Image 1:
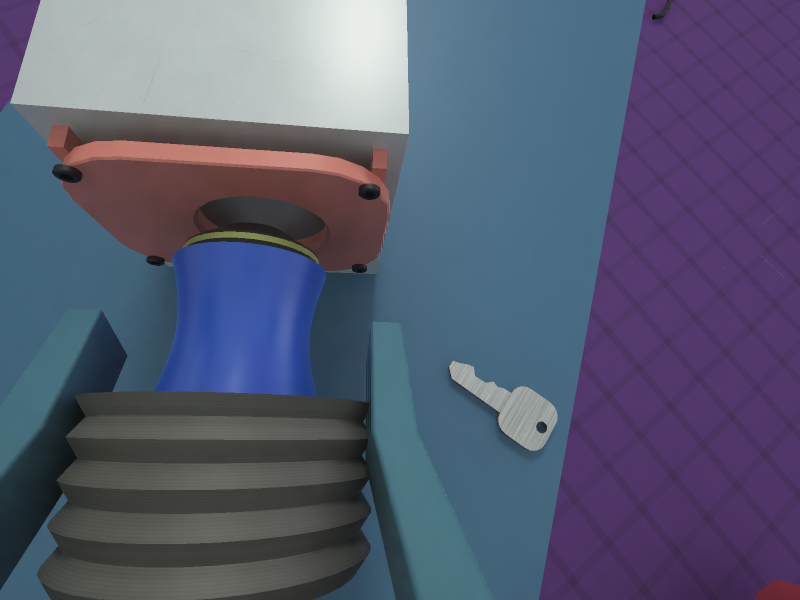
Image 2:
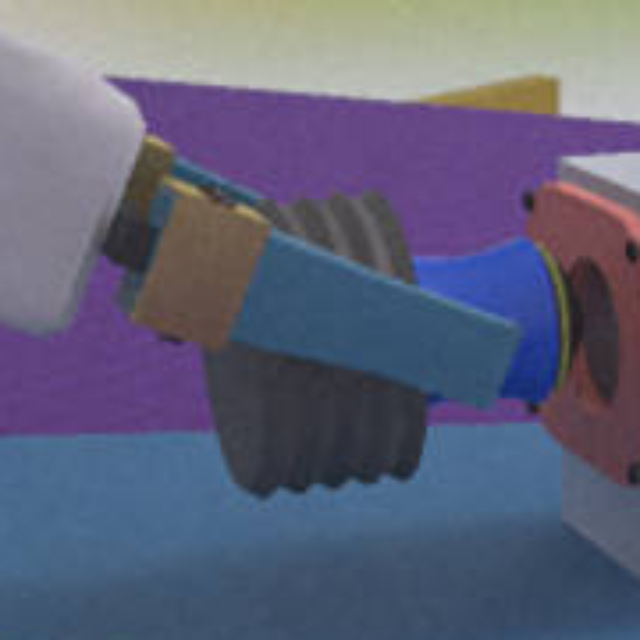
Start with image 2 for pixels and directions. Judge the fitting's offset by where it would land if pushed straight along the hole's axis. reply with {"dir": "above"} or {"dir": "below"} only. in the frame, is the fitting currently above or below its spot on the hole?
{"dir": "above"}
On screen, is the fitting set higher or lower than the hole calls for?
higher
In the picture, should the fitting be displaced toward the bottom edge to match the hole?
Yes
